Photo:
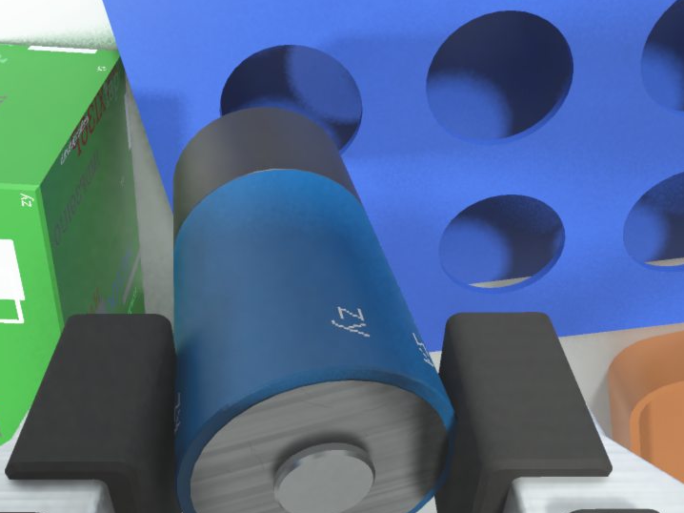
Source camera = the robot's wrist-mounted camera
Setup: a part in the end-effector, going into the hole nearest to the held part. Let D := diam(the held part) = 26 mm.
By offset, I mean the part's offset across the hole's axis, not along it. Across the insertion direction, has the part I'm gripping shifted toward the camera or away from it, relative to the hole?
It has shifted toward the camera.
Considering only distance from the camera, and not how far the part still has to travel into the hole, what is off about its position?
It is too close to the camera
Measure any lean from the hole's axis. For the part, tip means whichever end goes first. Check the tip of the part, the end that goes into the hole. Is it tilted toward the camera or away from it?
Away from it
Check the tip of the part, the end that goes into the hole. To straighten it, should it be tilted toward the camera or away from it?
Toward the camera
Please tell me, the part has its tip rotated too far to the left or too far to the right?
Too far to the left.
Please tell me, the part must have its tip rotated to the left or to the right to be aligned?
To the right.
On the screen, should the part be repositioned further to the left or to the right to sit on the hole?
It should be repositioned further to the right.
